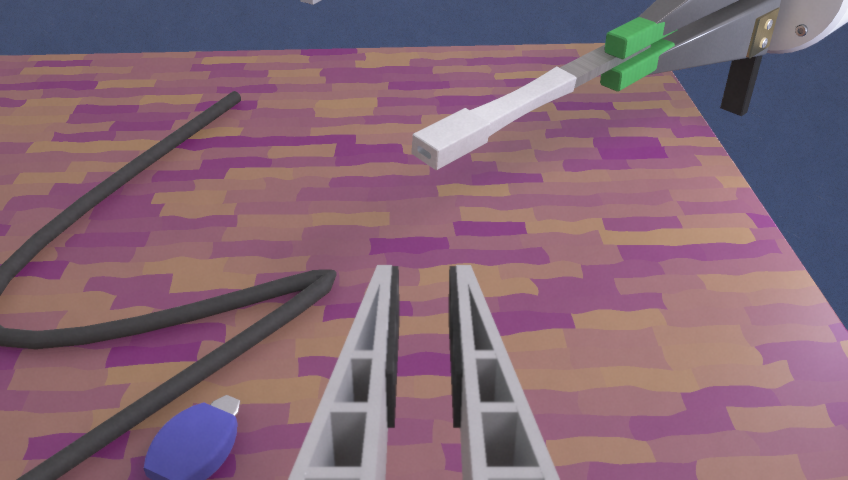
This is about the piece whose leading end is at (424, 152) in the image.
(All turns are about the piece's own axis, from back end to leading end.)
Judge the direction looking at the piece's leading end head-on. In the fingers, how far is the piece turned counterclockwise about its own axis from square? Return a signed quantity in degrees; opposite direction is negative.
-6

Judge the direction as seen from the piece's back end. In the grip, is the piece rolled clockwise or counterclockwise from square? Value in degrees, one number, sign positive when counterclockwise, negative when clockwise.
6
